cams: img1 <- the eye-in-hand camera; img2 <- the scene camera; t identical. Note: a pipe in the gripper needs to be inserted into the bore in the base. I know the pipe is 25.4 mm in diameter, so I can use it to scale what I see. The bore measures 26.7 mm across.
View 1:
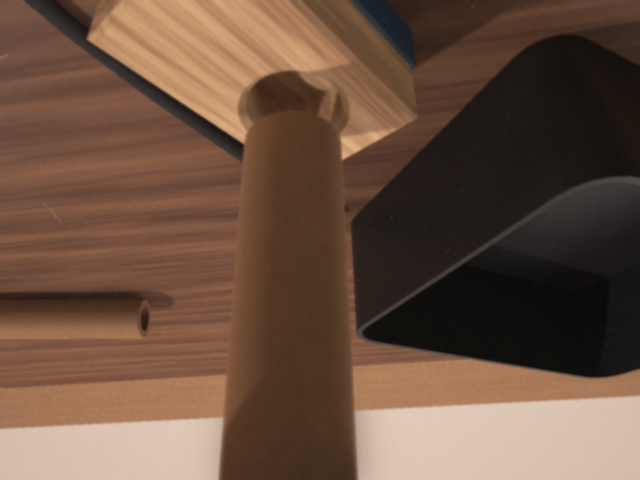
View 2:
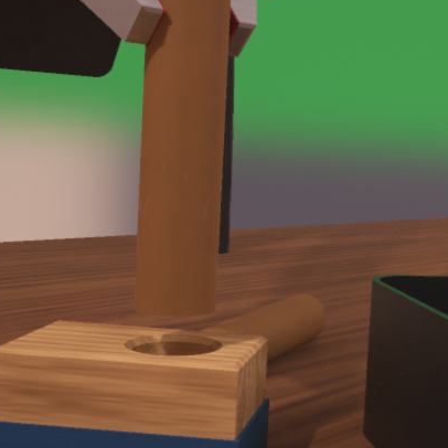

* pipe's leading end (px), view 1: [293, 145]
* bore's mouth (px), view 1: [293, 113]
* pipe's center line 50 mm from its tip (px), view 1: [290, 324]
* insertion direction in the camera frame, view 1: [-0.01, -0.86, 0.51]
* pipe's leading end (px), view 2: [175, 308]
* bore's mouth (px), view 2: [174, 344]
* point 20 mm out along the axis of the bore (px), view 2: [176, 282]
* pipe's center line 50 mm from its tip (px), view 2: [182, 152]
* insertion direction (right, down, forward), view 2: [-0.06, 1.00, 0.08]
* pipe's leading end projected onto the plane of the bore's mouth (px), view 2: [173, 344]
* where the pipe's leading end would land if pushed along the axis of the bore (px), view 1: [293, 113]
